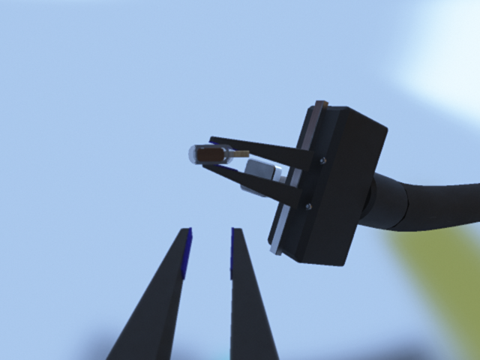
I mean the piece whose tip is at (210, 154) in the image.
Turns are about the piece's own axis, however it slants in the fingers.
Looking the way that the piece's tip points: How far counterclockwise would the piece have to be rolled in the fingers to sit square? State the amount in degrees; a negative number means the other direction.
17
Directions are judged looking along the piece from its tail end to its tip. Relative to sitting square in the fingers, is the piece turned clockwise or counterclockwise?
Clockwise
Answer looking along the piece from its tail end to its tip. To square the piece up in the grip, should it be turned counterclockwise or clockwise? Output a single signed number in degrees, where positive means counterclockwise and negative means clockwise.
17
